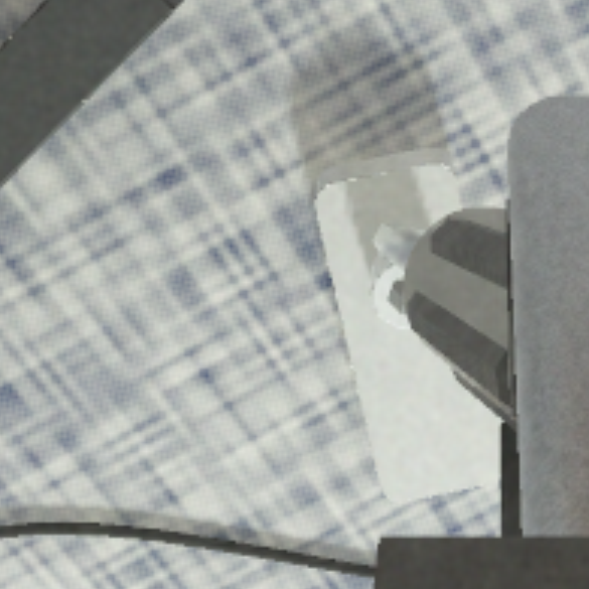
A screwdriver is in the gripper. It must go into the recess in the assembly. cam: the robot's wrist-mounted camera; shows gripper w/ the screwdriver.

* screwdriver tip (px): (391,239)
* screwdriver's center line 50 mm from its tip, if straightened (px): (398,396)
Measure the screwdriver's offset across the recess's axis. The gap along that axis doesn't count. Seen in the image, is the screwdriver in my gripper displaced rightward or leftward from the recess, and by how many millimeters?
Leftward, 2.2 mm
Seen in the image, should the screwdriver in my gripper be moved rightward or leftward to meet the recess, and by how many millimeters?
Rightward, 2.2 mm
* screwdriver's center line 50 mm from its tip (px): (477,284)
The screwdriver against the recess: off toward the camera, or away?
toward the camera
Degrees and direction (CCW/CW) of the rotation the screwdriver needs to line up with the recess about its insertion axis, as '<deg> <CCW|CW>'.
10 CCW
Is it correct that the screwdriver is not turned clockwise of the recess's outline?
No
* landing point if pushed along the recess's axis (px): (391,232)
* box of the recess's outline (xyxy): [387, 276, 429, 313]
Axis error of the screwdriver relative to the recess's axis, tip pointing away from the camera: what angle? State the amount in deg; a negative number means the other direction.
15
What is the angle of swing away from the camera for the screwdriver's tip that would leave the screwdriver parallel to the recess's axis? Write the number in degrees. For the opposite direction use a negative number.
-15
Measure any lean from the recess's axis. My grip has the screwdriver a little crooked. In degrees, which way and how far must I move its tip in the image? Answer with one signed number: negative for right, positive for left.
-12°
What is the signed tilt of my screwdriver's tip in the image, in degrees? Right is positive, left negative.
-12°
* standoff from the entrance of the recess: 3.0 mm
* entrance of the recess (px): (408,295)
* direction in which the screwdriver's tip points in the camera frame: [-0.31, -0.02, 0.95]
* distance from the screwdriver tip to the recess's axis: 11.7 mm
